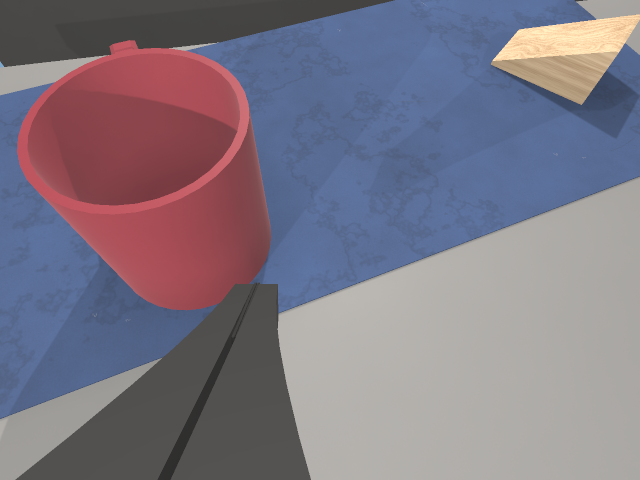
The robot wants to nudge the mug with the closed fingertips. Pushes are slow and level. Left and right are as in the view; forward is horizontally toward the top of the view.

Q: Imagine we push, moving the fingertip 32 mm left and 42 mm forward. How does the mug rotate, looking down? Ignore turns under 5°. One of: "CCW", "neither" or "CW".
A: neither
